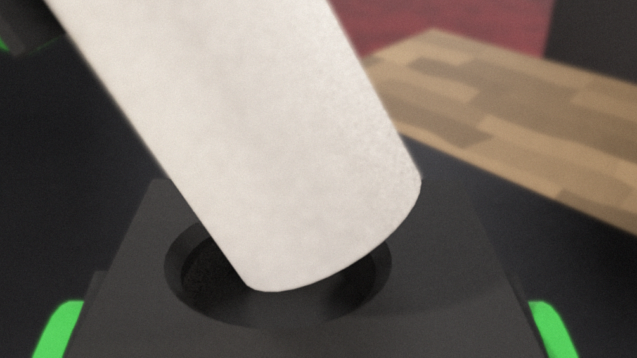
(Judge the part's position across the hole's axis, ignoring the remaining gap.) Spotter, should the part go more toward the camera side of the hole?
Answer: No

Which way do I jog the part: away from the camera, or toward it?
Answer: away

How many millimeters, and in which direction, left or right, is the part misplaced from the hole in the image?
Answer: 6.4 mm, right

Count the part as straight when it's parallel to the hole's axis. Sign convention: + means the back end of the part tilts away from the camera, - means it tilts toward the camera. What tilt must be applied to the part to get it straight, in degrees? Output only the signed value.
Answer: -3

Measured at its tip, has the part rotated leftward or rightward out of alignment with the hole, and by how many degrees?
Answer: Rightward, 30°

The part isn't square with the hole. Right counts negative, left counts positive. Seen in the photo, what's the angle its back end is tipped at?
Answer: 30°
